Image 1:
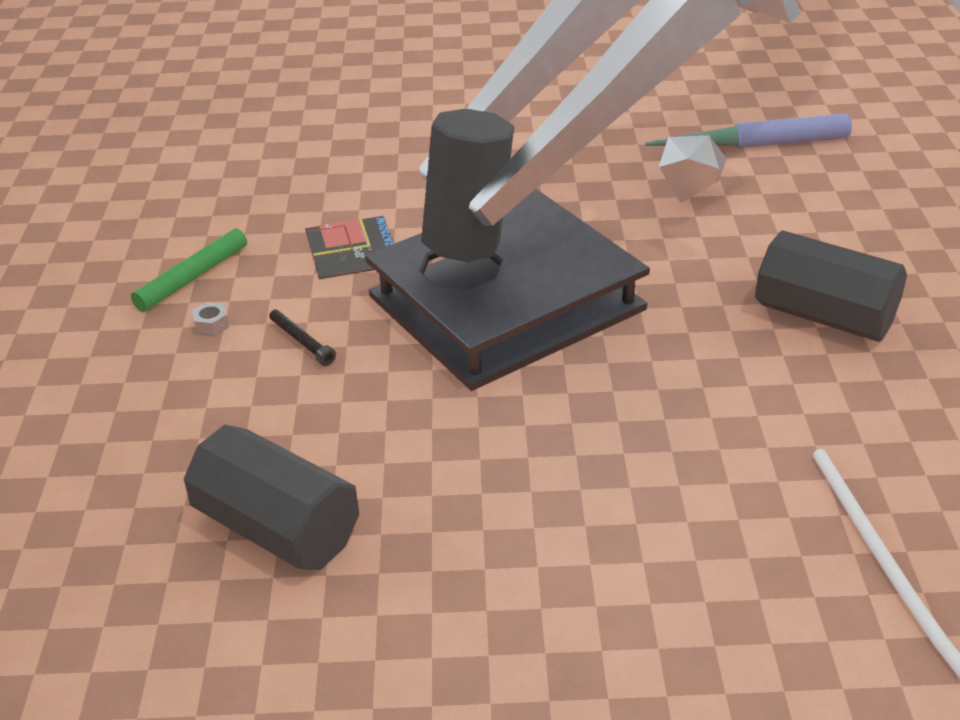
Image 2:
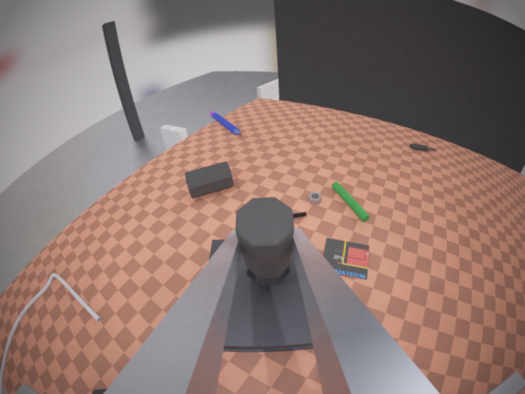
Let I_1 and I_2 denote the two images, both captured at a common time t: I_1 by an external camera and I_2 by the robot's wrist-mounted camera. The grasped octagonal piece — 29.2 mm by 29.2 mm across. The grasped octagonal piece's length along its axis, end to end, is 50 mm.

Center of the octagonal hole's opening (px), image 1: (461, 265)
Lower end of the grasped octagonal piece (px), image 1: (460, 243)
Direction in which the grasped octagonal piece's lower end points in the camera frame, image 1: [-0.11, 0.84, 0.54]
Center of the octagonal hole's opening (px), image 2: (268, 265)
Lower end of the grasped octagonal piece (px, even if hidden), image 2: (267, 258)
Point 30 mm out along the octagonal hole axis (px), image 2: (266, 240)
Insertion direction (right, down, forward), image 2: [0.07, 0.75, 0.66]
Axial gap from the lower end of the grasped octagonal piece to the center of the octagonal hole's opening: 10.0 mm
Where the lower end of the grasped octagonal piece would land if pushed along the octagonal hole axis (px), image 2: (268, 266)
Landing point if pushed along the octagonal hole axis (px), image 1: (461, 265)

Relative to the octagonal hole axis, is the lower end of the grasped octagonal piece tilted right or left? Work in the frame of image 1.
Left

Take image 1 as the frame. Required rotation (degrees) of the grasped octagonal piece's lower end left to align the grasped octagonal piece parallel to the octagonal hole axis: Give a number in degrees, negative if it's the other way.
-7.9

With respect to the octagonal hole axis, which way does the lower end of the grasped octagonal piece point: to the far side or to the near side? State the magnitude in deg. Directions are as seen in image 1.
Near side, 5.9 degrees

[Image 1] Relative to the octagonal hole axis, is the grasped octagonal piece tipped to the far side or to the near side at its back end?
Far side

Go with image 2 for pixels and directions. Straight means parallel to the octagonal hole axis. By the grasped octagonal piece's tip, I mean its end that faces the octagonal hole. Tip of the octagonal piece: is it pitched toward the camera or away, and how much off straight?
Away, 9.9°
